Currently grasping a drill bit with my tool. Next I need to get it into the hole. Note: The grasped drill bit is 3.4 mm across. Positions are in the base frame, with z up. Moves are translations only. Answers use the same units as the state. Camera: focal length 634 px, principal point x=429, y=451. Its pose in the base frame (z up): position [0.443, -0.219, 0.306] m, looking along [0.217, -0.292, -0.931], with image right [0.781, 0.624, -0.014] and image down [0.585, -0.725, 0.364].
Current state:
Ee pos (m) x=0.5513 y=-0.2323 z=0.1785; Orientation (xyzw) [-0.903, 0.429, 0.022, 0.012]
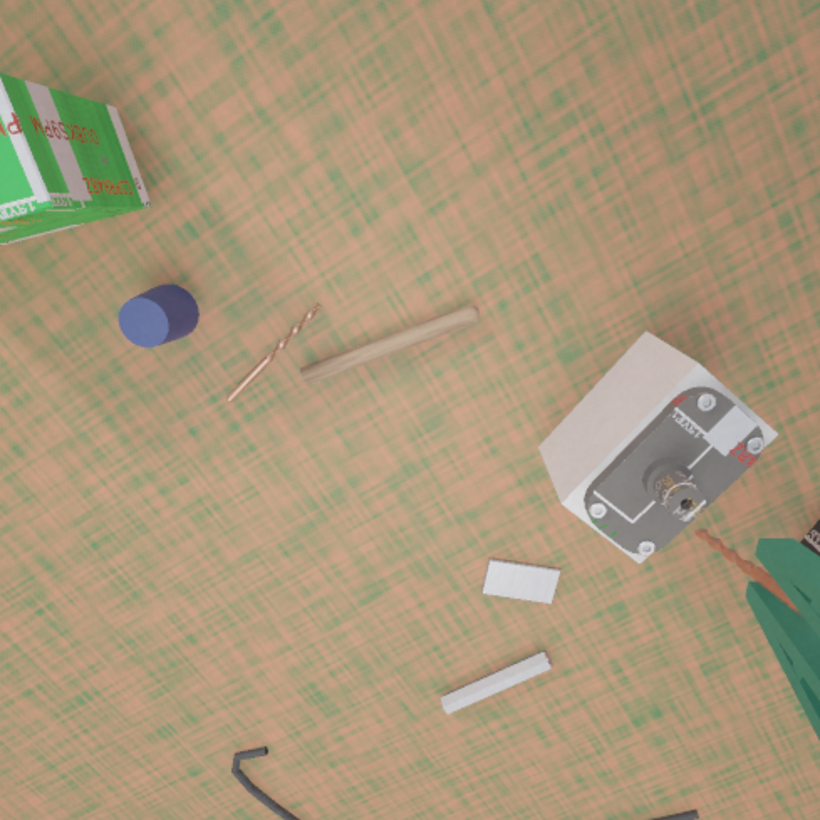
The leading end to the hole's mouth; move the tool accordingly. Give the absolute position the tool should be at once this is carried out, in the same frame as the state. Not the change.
x=0.5514 y=-0.2304 z=0.1641

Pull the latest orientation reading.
[-0.903, 0.429, 0.022, 0.012]
